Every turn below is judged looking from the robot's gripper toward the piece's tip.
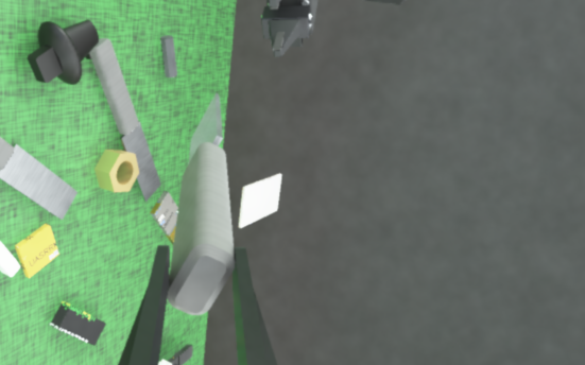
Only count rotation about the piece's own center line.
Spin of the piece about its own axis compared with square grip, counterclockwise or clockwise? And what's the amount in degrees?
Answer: clockwise, 26°
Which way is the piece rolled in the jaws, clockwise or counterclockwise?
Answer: clockwise
